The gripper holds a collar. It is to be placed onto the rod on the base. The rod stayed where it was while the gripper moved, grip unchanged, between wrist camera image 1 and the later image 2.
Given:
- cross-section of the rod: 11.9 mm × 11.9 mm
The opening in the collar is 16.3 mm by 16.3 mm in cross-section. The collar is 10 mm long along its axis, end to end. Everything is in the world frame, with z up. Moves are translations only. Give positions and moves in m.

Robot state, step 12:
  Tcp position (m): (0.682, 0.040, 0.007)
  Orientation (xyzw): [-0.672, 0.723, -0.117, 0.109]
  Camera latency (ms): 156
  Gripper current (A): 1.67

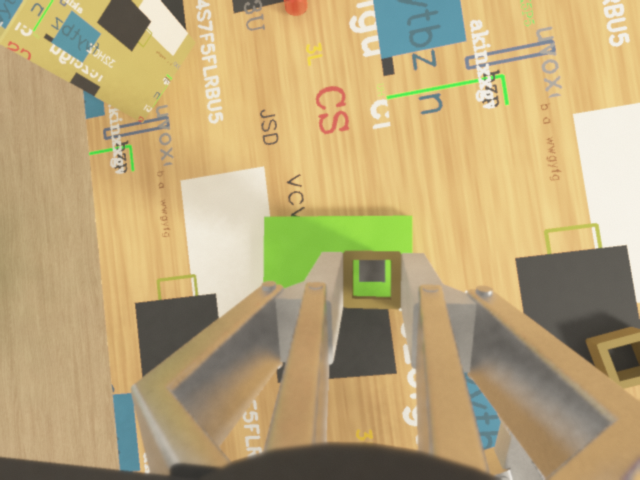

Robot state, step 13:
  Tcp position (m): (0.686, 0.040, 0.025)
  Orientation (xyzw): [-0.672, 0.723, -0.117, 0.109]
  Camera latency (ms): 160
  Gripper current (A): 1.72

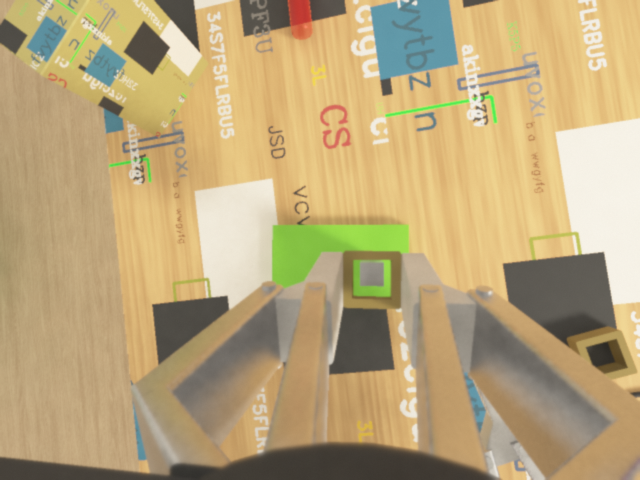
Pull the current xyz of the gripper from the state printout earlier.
(0.686, 0.040, 0.025)
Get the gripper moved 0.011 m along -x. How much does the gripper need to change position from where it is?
(-0.011, 0.000, 0.000)
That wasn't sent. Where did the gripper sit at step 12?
(0.682, 0.040, 0.007)
